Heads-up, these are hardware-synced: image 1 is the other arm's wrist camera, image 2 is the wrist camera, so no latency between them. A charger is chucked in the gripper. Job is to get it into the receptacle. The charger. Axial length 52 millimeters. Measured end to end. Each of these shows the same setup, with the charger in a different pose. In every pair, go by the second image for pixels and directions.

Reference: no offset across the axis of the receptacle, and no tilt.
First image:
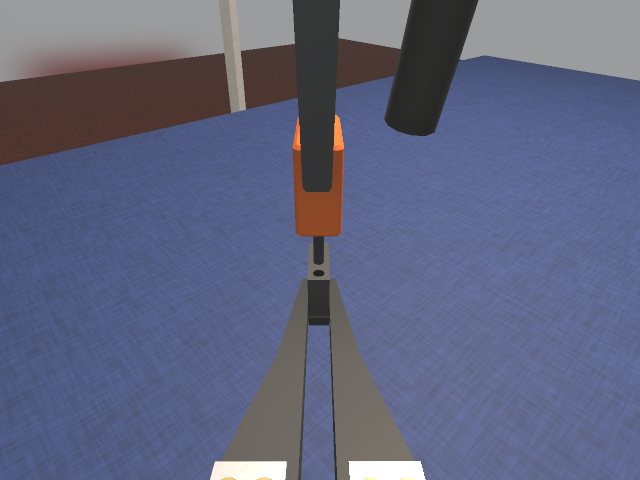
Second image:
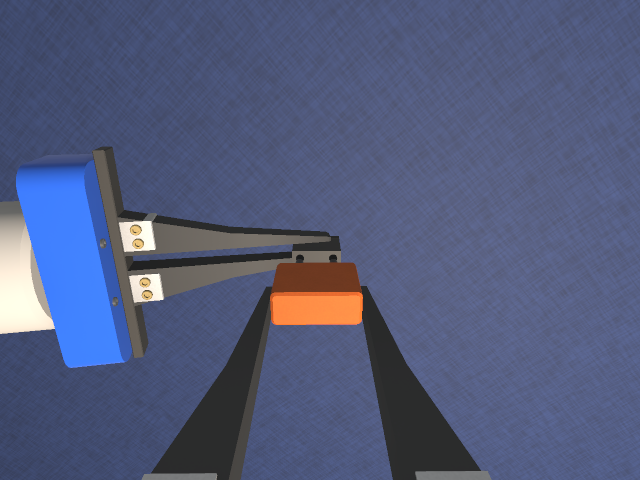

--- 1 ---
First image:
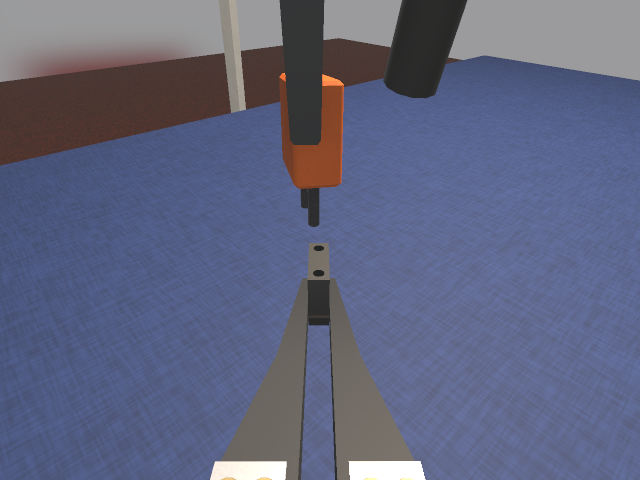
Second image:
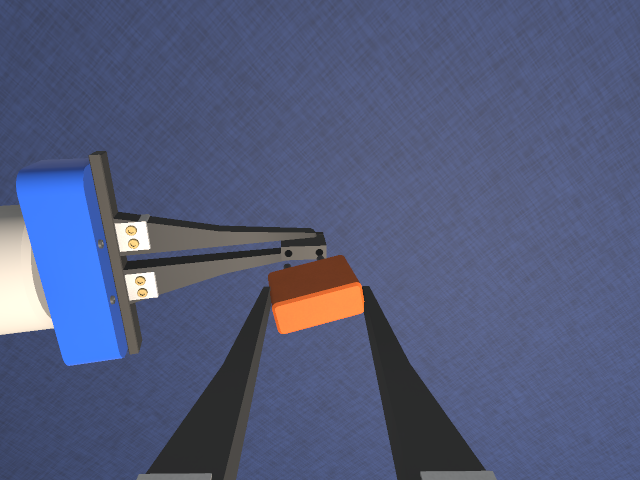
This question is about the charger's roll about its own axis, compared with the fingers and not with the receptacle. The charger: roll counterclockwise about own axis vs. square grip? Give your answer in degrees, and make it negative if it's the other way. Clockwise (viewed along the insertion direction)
+11
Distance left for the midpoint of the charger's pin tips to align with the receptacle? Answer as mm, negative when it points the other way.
-0.7
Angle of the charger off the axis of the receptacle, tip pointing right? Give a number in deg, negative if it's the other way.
-6

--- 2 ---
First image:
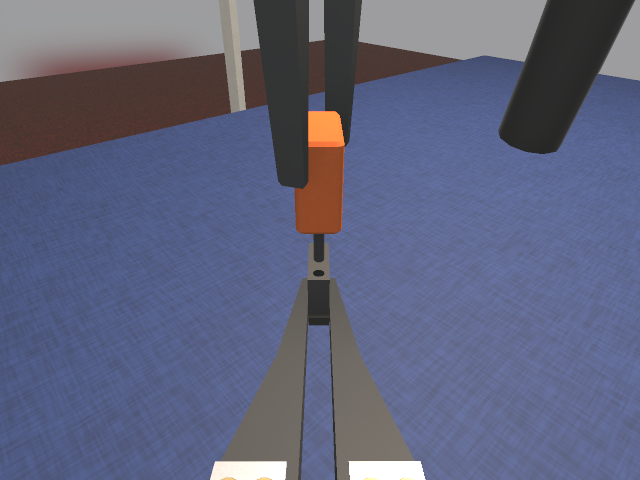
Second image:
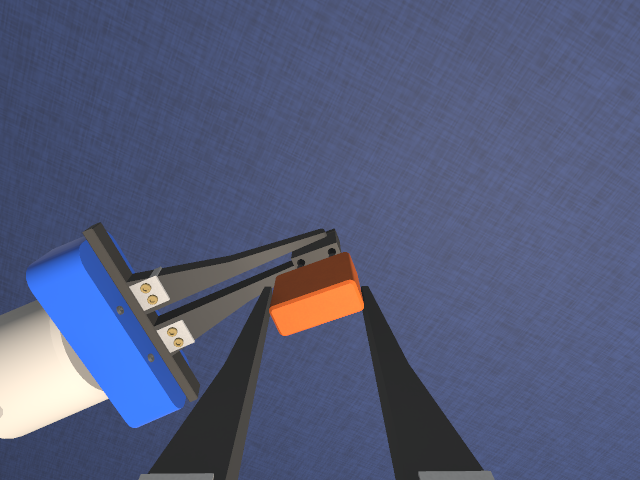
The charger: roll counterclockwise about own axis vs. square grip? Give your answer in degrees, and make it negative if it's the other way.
+21
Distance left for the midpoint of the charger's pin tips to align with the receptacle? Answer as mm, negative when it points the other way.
+0.1
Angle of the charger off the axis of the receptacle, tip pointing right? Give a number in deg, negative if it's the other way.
0

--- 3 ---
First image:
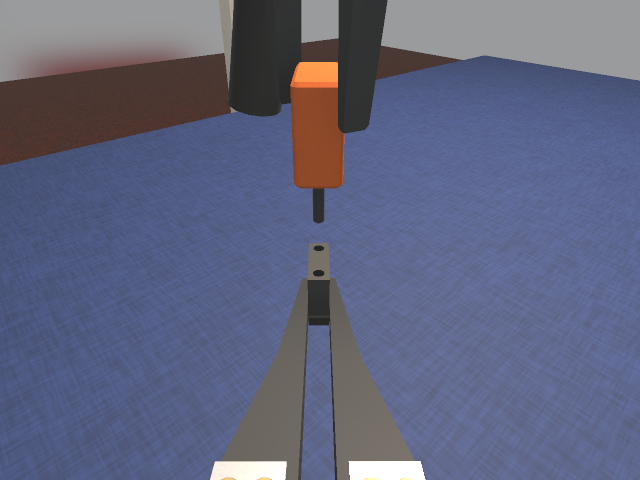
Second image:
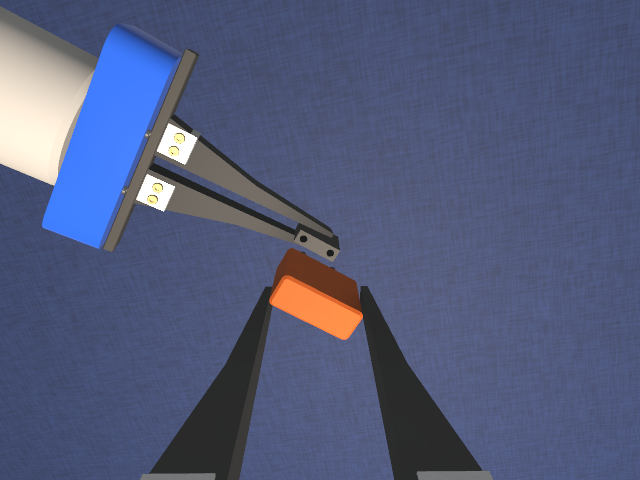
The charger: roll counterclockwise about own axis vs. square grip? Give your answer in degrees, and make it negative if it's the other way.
-30
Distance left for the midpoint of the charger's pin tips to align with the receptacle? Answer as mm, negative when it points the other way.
0.0
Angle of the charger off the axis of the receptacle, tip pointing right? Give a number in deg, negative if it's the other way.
0
